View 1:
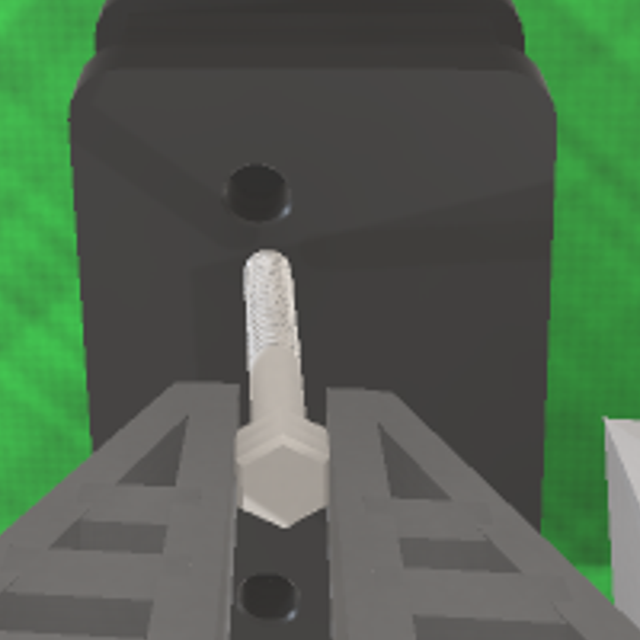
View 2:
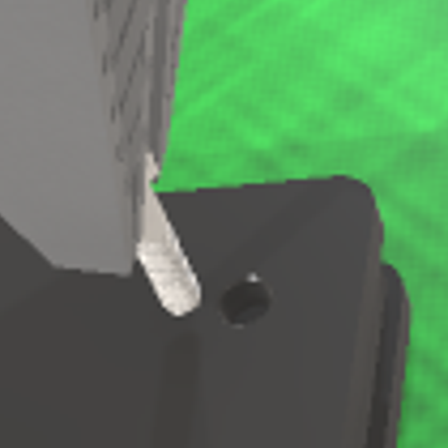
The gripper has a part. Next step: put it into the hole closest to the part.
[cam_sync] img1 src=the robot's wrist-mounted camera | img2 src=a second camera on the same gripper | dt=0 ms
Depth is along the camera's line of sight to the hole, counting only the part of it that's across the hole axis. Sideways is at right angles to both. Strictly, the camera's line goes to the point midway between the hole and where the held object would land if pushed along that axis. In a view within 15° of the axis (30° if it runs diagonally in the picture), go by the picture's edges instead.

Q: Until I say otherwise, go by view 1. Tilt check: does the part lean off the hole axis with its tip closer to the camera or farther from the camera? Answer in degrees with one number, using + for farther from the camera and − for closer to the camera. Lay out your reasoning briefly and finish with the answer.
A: If it were straight, the part would be seen about 40° from end-on
It's seen about 36° from end-on
Its rear end leans 40 - 36 = 4° closer to the camera, so its tip points farther from the camera
=> 4
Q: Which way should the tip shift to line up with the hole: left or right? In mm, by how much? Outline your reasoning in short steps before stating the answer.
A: Tip at (267, 270), hole at (256, 196)
Gap along the axis ≈ 2.0 mm
Pushed straight in, it lands at (268, 253)
Its miss has a component of 13.2 px right
Scale that way ≈ 11.63 px/mm
Offset = 13.2 / 11.63 = 1.1 mm
=> 1.1 mm left
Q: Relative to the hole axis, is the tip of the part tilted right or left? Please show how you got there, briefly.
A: Tip at (267, 270)
20 mm back along its center line: (282, 465)
If it were straight, that would be at (261, 480)
The difference has a component of 19.7 px right
At about 14.86 px/mm, that's 19.7 / 14.86 = 1.3 mm
Its rear end leans asin(1.3 / 20) = 4° that way, so its tip points left
=> Left
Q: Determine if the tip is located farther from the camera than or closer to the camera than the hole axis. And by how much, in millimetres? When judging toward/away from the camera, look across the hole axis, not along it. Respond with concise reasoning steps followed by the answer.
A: View 1: tip at (267, 270), hole at (256, 196)
View 2: tip at (182, 298), hole at (244, 300)
Let g be the gap along the axis, d the offset away from view 1's camera, and s the offset to the right in view 1
s ≈ 1.1 mm
In view 1 it looks 5.7 mm out along the axis: 0.6 g + 0.8 d - 0.01 s = 5.7
In view 2 it looks -5.4 mm across the axis (right is positive): -0.85 d - 0.52 s = -5.4
Solving: g = 1.9 mm, d = 5.7 mm
=> 5.7 mm farther
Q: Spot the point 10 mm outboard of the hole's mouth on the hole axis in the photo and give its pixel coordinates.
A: (253, 280)
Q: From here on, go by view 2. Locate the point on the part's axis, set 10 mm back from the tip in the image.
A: (151, 236)
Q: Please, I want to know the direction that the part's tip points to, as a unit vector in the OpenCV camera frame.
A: [0.22, 0.53, 0.82]
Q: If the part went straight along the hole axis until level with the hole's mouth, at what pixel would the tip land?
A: (189, 310)
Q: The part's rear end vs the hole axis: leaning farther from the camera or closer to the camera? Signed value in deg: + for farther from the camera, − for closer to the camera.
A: -5
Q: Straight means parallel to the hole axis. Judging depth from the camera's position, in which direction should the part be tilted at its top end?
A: Away from the camera's position
